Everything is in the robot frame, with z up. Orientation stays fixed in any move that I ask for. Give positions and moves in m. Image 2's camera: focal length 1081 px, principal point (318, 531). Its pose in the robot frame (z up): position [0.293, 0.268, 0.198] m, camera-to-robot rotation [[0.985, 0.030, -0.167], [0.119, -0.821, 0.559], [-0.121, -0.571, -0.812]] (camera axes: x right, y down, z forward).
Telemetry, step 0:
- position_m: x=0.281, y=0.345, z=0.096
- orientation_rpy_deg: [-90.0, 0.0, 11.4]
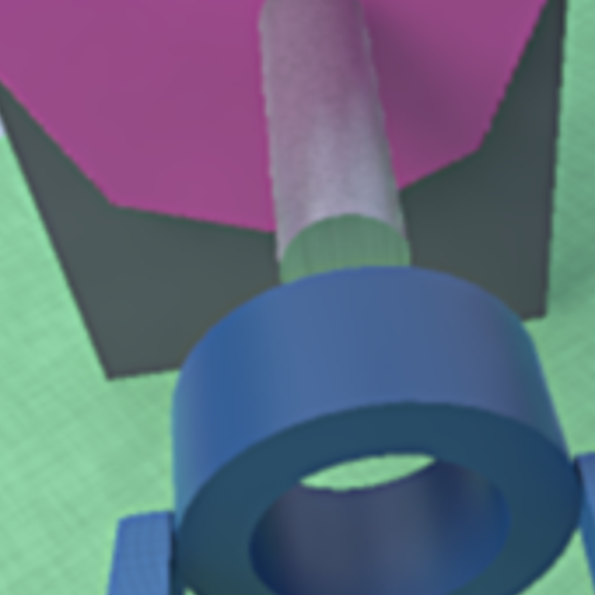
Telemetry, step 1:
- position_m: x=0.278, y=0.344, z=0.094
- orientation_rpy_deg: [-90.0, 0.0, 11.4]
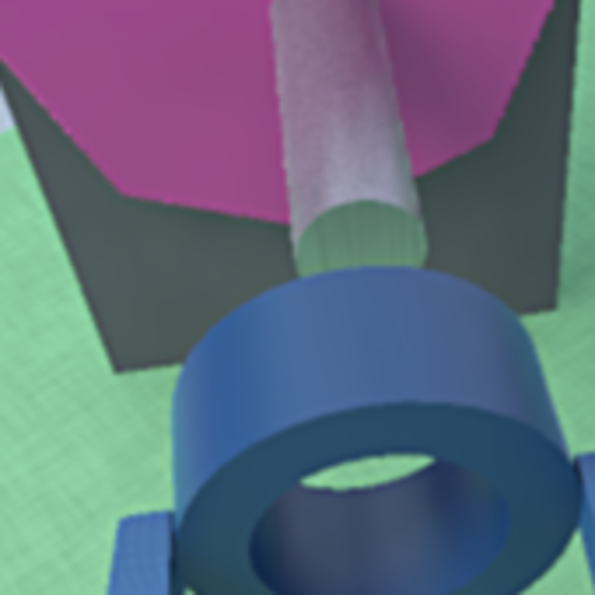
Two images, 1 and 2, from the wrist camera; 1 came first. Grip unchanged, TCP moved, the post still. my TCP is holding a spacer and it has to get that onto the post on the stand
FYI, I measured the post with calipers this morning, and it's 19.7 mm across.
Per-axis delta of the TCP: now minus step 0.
x=-0.003, y=-0.001, z=-0.002
